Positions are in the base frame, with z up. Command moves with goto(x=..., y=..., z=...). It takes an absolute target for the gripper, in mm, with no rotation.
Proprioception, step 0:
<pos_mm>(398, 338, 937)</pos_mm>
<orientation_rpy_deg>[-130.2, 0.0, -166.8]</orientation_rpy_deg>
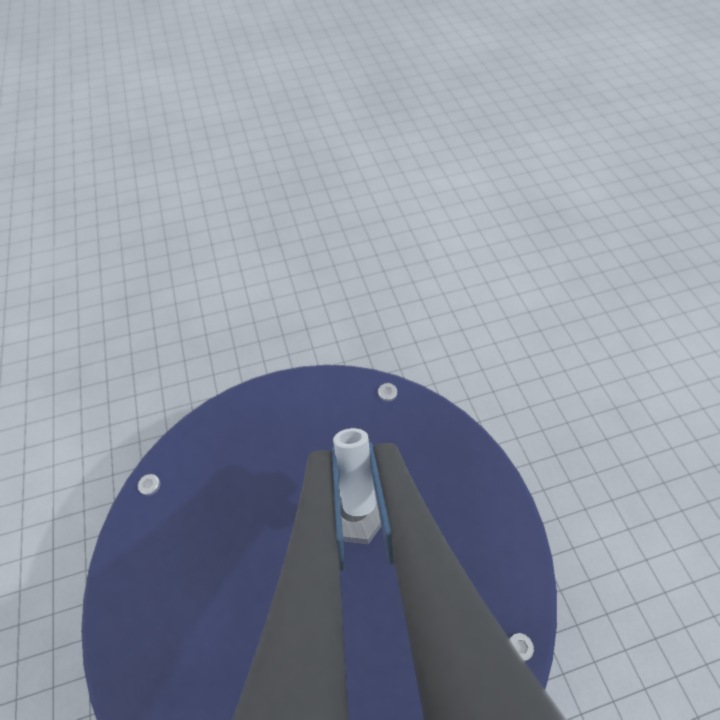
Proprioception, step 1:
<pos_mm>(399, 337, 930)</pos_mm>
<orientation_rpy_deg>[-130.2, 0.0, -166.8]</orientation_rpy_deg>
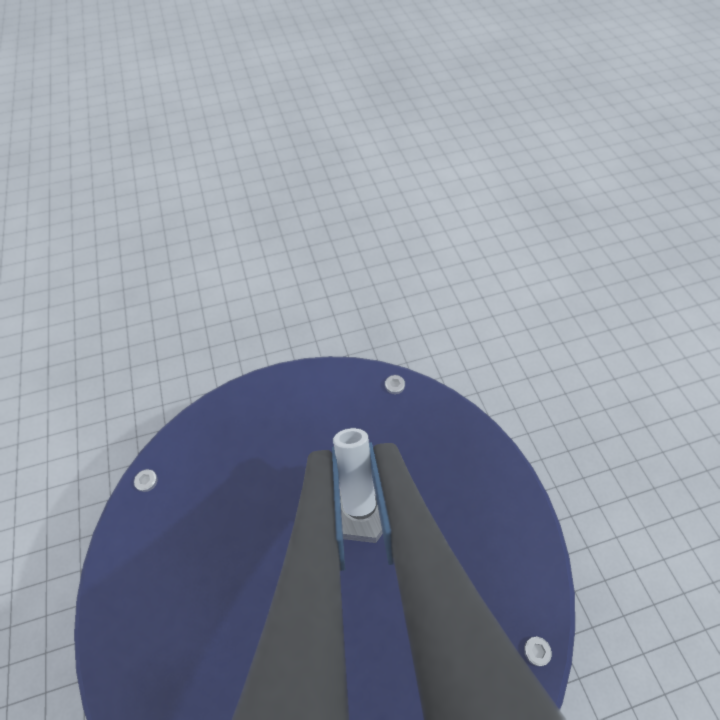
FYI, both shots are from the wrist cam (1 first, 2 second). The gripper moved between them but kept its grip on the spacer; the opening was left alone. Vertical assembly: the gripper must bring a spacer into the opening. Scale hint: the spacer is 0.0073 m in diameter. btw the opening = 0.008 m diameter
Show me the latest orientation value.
[-130.2, 0.0, -166.8]

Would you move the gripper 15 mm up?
goto(x=399, y=337, z=945)

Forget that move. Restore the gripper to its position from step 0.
goto(x=398, y=338, z=937)
